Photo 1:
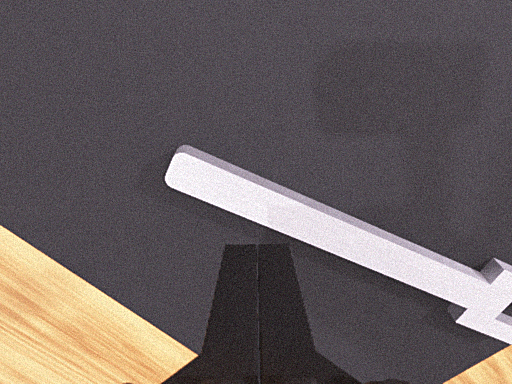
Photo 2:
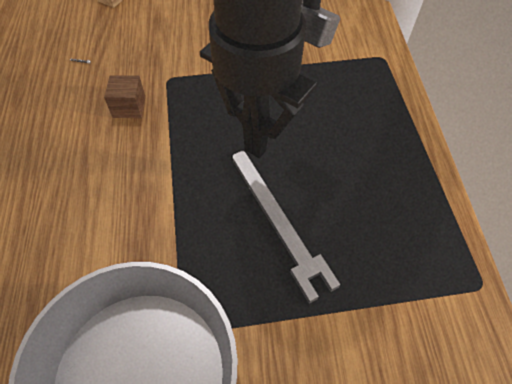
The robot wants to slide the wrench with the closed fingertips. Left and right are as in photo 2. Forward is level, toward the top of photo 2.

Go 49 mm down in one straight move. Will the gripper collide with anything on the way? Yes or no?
Yes
